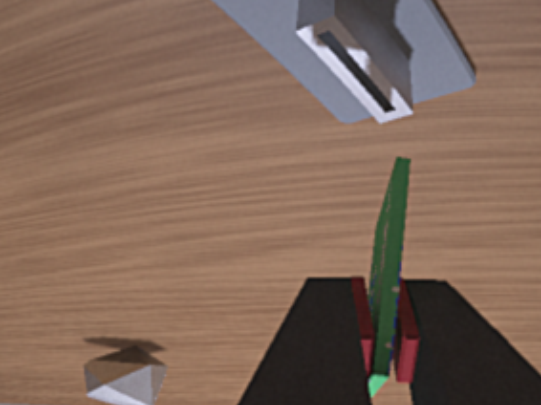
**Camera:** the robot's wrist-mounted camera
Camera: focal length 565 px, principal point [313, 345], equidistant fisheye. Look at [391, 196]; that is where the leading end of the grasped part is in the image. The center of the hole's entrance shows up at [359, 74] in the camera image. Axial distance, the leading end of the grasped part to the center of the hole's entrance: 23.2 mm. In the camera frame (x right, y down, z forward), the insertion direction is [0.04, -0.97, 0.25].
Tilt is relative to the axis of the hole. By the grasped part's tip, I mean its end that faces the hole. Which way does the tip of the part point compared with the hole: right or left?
Right
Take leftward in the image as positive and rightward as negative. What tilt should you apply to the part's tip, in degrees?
6°
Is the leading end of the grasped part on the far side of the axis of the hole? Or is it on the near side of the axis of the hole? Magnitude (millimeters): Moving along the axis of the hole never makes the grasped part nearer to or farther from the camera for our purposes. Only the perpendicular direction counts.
far side, 3.7 mm
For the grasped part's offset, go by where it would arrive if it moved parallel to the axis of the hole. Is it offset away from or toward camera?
Away
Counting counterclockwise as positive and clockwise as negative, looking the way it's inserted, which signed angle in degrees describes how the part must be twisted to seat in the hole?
35°
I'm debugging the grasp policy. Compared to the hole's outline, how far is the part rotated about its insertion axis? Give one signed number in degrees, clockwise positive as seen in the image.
35°
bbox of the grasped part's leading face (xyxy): [375, 155, 410, 228]
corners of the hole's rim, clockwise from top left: [316, 35], [329, 30], [396, 109], [385, 113]
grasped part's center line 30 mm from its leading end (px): [371, 378]
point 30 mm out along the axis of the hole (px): [359, 222]
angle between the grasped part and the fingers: 39°
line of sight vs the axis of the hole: 48°
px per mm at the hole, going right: 5.7
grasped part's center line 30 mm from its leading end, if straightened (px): [392, 379]
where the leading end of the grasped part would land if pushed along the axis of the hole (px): [388, 88]
